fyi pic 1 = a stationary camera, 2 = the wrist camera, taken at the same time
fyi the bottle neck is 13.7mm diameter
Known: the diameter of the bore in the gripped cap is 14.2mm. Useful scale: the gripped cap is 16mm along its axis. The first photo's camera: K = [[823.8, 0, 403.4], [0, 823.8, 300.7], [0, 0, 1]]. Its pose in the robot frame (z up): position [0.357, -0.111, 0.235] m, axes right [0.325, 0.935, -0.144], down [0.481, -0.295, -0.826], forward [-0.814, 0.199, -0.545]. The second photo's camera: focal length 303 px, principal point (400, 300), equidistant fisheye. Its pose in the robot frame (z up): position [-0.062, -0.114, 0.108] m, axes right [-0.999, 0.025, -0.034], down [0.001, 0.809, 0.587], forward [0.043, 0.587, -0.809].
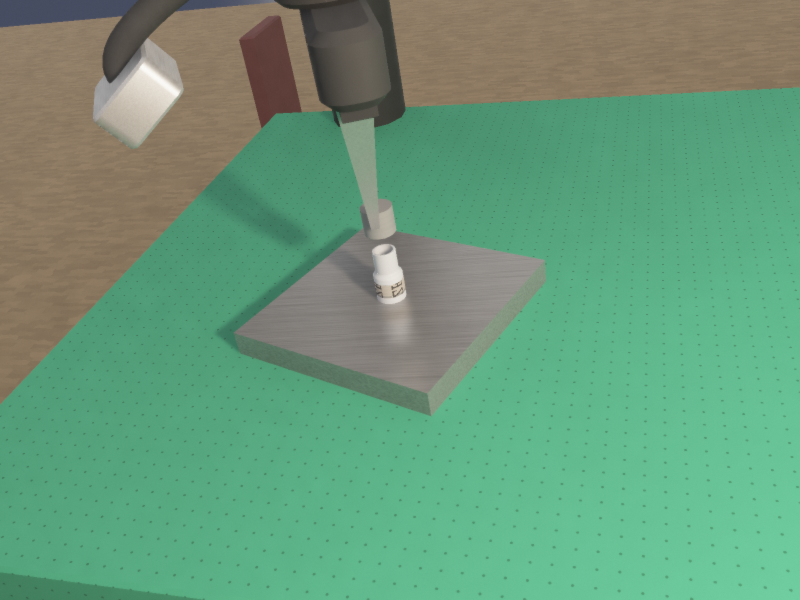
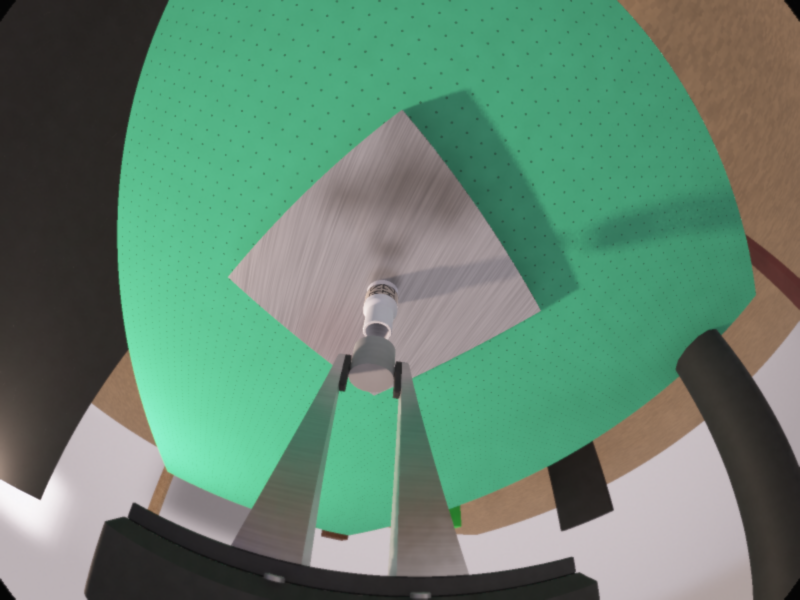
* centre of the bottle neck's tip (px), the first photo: (383, 249)
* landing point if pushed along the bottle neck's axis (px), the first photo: (383, 249)
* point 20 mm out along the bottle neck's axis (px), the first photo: (377, 219)
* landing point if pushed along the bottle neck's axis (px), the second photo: (377, 332)
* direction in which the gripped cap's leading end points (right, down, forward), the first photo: [0.15, 0.82, 0.55]
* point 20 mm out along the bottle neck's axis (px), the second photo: (373, 363)
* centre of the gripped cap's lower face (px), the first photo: (380, 231)
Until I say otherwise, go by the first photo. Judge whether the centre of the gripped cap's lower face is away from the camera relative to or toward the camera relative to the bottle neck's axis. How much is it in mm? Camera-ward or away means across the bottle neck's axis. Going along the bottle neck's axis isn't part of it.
0.0 mm
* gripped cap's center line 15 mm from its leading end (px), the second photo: (371, 376)
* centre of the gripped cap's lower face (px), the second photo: (374, 350)
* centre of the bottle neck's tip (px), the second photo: (377, 332)
